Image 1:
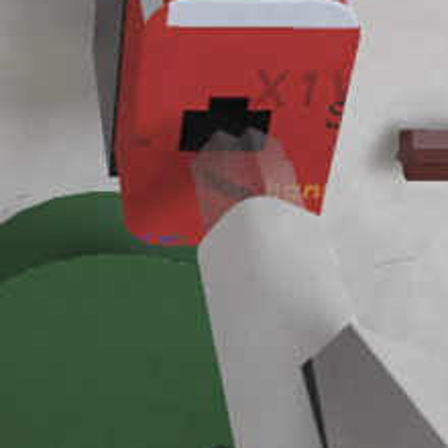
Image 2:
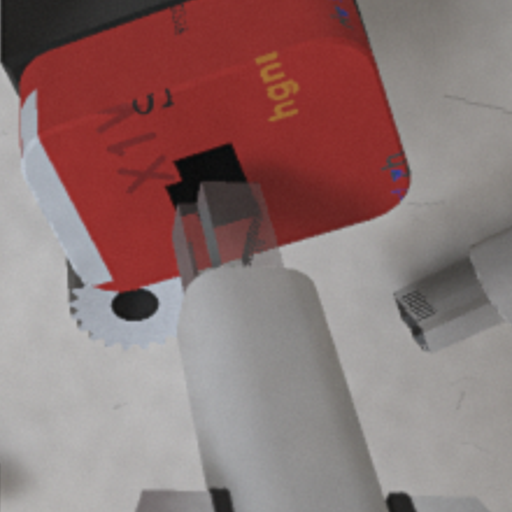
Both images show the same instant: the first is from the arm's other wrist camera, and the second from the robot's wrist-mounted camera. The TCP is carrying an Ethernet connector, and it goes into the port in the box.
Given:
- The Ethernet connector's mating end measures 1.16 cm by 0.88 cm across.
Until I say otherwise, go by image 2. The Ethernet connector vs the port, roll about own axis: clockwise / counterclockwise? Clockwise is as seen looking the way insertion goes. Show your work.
Across its leading end, its midline runs from (183, 218) to (259, 220)
Matched to the port, that would run from (185, 232) to (258, 207)
So it's rolled about 27° clockwise
Answer: Clockwise

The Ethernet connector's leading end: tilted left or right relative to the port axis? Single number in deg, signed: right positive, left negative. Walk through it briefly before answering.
Leading end at (221, 219)
30 mm back along its center line: (272, 417)
If it were straight, that would be at (259, 422)
The difference has a component of 13.5 px right
At about 10.36 px/mm, that's 13.5 / 10.36 = 1.3 mm
Its rear end leans asin(1.3 / 30) = 2° that way, so its leading end points left
Answer: -2

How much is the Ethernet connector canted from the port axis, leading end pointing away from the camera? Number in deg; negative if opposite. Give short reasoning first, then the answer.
If it were straight, the Ethernet connector would be seen about 42° from end-on
It's seen about 42° from end-on
Its rear end leans 42 - 42 = 0°
Answer: 0

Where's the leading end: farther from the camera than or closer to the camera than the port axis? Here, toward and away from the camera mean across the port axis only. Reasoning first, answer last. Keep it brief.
Image 2: leading end at (221, 219), port at (217, 187)
Image 1: leading end at (239, 160), port at (224, 131)
Let g be the gap along the axis, d the offset away from image 2's camera, and s the offset to the right in image 2
s ≈ -0.3 mm
In image 2 it looks 3.7 mm out along the axis: 0.66 g + 0.75 d = 3.7
In image 1 it looks 4.3 mm out along the axis: 0.62 g - 0.37 d + 0.69 s = 4.3
Solving: g = 6.7 mm, d = -1.0 mm
Answer: Closer

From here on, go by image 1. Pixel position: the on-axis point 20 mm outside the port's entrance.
(250, 227)

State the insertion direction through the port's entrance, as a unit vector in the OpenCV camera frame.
[0.00, -0.58, 0.82]

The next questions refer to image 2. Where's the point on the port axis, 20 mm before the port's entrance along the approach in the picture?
(240, 306)

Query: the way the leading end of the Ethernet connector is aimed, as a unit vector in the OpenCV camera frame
[-0.01, -0.61, 0.79]

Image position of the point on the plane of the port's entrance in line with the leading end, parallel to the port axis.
(214, 182)

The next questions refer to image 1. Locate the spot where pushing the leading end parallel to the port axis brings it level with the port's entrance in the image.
(231, 130)
